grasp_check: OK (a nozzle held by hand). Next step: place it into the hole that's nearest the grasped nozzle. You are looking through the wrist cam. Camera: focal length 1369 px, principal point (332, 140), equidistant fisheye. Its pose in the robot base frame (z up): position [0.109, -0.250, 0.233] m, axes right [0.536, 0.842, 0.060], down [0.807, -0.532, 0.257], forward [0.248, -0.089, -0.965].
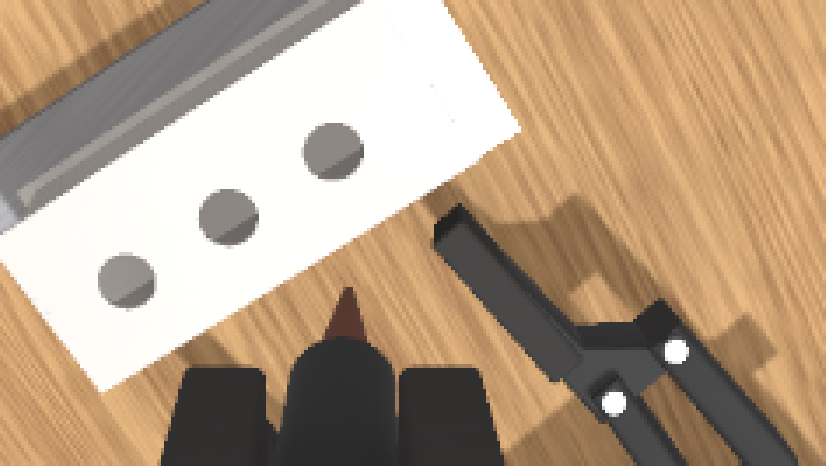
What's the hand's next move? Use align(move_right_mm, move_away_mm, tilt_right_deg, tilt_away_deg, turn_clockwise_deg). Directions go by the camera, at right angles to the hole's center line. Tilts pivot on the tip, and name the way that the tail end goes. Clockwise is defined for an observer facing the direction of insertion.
align(2.2, -1.8, 5, 3, 0)
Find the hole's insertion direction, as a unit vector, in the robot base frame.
[0.00, 0.00, -1.00]
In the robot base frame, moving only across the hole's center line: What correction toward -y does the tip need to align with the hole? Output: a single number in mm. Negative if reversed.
-2.7
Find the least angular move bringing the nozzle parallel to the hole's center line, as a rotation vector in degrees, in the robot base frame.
[-3, 5, 0]
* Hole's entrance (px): (333, 151)
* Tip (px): (348, 292)
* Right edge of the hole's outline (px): (363, 145)
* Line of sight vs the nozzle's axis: 19°
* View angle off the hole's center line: 16°
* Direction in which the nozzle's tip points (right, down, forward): [0.03, -0.22, 0.98]
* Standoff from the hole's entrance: 62.9 mm
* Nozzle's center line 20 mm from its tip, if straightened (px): (360, 352)
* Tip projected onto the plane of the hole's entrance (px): (323, 163)
